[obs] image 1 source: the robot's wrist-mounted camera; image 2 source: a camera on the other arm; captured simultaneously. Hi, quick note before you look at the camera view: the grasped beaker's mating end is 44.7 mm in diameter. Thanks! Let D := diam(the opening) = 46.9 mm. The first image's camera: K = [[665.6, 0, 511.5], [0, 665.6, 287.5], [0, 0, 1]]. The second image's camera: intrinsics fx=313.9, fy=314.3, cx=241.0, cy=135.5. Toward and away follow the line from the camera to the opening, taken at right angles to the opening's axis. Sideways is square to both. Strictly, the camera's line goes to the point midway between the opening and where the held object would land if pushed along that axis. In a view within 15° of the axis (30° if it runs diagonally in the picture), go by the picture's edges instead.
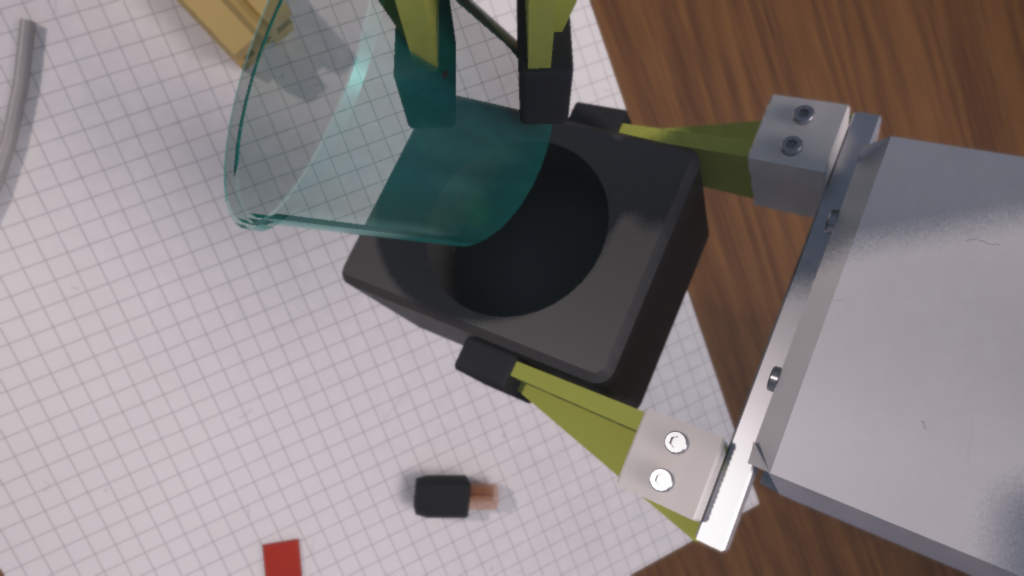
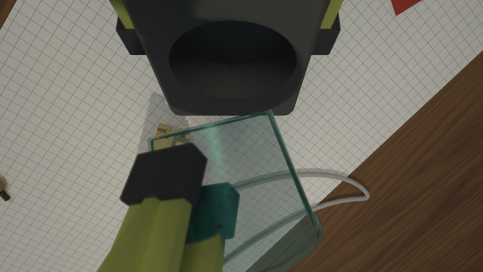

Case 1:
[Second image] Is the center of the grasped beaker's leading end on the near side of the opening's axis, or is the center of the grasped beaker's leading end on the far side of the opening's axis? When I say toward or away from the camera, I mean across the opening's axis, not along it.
far side

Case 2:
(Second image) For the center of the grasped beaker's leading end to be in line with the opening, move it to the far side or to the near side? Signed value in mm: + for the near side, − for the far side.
4.8

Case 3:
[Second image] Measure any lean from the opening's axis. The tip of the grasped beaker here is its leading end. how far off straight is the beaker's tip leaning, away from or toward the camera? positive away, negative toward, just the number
-27°

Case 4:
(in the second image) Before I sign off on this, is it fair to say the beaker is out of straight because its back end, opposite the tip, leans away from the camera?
Yes
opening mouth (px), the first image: [513, 225]
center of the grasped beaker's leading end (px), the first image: [482, 148]
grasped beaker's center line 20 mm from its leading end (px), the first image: [405, 114]
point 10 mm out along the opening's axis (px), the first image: [500, 207]
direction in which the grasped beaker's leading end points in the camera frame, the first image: [0.75, 0.21, 0.62]
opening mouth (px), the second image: [233, 66]
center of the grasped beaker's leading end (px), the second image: [210, 123]
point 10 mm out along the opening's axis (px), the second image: [232, 89]
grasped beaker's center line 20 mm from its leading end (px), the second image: [223, 177]
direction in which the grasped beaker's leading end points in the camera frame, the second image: [-0.23, -0.97, -0.08]
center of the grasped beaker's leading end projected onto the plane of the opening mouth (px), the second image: [212, 73]
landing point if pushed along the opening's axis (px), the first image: [512, 192]

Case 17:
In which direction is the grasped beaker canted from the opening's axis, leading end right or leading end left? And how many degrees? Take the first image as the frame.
26 degrees right

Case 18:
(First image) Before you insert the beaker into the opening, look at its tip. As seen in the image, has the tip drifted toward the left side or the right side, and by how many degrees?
The right side, 26 degrees
